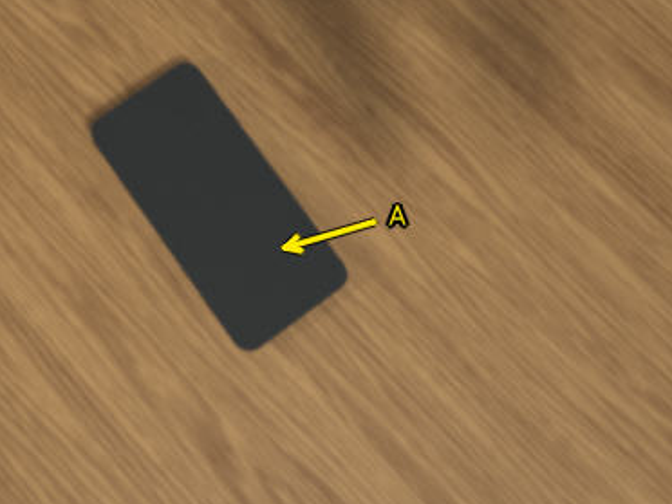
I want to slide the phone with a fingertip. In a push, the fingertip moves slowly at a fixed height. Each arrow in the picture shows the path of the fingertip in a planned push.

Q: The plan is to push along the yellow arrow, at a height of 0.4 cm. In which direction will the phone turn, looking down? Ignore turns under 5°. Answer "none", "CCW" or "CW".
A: CW
